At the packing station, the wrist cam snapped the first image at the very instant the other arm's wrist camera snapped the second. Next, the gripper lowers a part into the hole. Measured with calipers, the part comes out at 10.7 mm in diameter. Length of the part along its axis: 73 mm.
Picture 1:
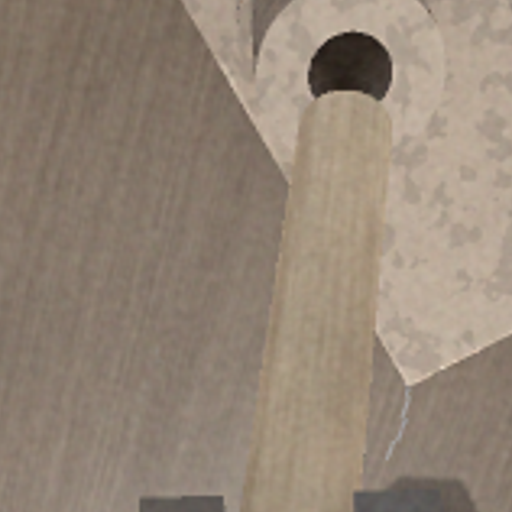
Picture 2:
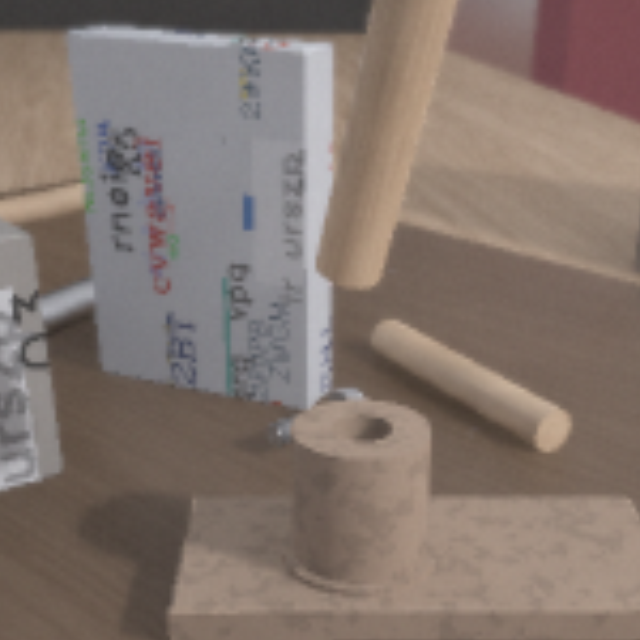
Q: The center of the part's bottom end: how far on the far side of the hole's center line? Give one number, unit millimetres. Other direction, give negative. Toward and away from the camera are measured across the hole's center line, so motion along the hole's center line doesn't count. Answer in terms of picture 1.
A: -2.4
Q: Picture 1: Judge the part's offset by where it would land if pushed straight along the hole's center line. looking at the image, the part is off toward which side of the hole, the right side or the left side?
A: the left side
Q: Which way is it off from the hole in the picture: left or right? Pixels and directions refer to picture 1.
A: Left
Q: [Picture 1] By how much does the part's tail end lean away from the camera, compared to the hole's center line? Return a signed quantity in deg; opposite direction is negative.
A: 15
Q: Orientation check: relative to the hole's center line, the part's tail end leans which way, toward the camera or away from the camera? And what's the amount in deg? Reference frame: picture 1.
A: 15° away
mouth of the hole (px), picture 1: [350, 74]
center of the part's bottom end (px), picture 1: [345, 130]
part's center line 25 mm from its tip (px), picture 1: [328, 272]
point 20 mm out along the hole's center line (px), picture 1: [363, 122]
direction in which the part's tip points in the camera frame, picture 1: [0.15, -0.77, 0.62]
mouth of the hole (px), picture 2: [361, 427]
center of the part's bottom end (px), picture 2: [347, 269]
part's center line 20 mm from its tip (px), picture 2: [376, 153]
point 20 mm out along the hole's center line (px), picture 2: [364, 317]
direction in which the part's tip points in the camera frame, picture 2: [-0.24, 0.69, 0.68]
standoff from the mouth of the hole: 28.5 mm
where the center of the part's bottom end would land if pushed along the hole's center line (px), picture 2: [345, 431]
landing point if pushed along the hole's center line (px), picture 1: [329, 62]
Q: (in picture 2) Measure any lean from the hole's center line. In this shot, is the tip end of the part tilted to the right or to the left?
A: It's tilted to the left.
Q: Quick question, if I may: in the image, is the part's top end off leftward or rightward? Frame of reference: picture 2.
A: It is off 12° rightward.
